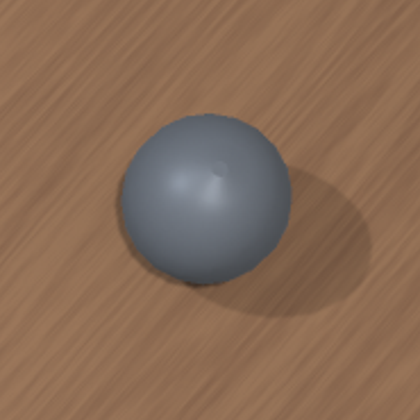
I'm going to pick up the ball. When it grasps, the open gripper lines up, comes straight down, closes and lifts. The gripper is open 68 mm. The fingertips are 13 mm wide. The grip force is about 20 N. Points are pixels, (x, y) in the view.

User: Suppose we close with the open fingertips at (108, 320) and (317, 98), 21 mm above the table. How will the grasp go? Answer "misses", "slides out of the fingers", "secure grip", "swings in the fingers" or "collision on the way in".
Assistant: secure grip
